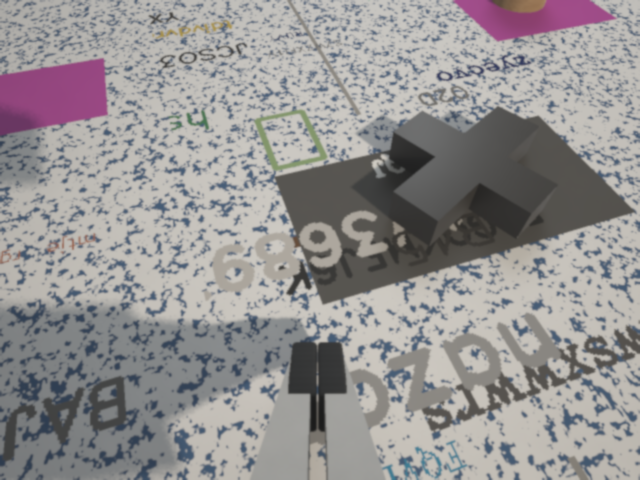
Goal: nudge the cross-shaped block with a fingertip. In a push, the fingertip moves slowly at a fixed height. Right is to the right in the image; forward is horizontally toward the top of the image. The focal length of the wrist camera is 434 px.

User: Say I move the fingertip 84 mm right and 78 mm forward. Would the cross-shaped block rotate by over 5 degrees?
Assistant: Yes
